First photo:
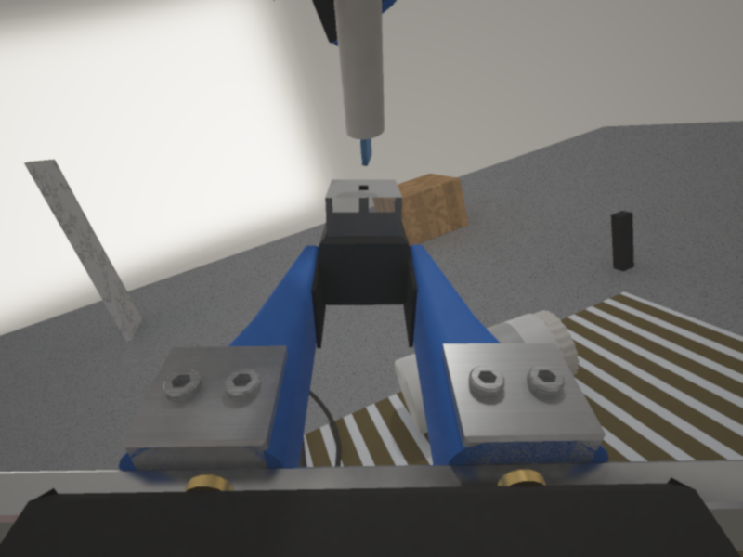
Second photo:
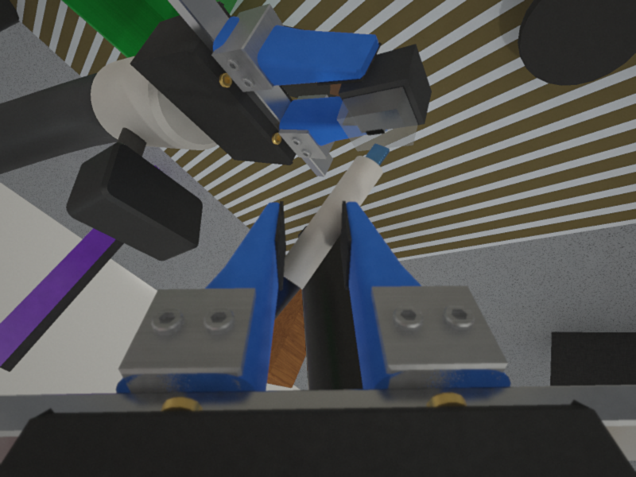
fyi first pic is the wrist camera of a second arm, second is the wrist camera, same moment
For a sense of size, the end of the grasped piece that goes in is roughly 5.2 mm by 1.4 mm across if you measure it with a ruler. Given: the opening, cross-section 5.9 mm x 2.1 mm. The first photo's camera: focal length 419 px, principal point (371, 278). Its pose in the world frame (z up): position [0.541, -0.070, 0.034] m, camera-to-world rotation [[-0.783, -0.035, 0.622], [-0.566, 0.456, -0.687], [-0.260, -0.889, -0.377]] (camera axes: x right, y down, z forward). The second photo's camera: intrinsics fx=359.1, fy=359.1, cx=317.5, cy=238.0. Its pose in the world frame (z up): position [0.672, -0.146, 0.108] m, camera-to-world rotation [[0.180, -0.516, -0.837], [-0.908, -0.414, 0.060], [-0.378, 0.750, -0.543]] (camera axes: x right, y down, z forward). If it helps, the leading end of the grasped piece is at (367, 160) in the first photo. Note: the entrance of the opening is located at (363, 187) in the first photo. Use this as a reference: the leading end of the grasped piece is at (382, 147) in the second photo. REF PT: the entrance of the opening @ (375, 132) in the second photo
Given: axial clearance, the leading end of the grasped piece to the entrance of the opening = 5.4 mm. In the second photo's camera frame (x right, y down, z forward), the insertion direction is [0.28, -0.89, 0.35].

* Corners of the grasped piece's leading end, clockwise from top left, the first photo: (366, 154), (372, 155), (367, 166), (361, 166)
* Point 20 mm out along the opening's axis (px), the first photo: (362, 88)
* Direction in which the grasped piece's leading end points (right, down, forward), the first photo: [0.04, 0.72, 0.69]
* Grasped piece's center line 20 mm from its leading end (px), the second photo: (344, 200)
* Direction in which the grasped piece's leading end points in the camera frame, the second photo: [0.57, -0.80, 0.17]
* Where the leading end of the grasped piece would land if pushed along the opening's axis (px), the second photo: (386, 132)
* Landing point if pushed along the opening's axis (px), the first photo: (367, 184)
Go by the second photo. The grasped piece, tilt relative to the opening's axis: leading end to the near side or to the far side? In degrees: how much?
Near side, 8°
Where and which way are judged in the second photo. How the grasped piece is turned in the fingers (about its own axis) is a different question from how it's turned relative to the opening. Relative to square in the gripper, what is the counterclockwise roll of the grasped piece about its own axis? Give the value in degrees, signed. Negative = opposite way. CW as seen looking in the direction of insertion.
22
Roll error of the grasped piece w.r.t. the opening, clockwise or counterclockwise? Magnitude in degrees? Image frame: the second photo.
Clockwise, 13°
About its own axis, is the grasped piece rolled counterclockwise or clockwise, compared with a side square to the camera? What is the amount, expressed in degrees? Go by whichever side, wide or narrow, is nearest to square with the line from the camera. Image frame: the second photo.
Counterclockwise, 29°
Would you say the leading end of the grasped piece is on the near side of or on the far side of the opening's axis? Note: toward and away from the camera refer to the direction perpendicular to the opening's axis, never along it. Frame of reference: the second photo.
Near side
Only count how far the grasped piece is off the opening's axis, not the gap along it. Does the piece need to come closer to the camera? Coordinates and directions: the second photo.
No.
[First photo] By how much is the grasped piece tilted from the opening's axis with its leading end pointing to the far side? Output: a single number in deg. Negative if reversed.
20
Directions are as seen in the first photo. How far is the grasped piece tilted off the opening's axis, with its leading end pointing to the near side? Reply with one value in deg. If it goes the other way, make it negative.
-20
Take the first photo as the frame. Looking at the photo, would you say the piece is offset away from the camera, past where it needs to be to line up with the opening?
Yes
